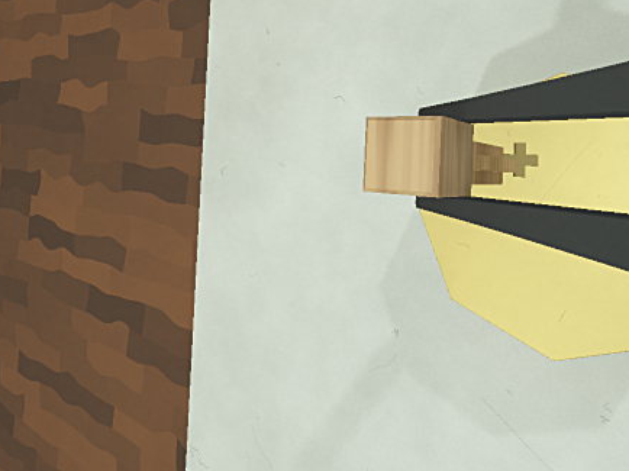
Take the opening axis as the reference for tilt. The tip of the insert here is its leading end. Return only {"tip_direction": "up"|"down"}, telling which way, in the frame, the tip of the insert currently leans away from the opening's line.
{"tip_direction": "down"}
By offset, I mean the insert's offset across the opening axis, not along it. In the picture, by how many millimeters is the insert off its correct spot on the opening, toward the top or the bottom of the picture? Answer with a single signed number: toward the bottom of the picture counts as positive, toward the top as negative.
+2.3 mm
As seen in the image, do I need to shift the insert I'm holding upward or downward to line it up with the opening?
upward
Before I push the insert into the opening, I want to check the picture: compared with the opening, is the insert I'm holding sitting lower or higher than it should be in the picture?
lower
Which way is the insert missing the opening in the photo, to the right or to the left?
It's missing it to the left.
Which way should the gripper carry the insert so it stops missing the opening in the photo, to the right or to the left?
It should carry it to the right.
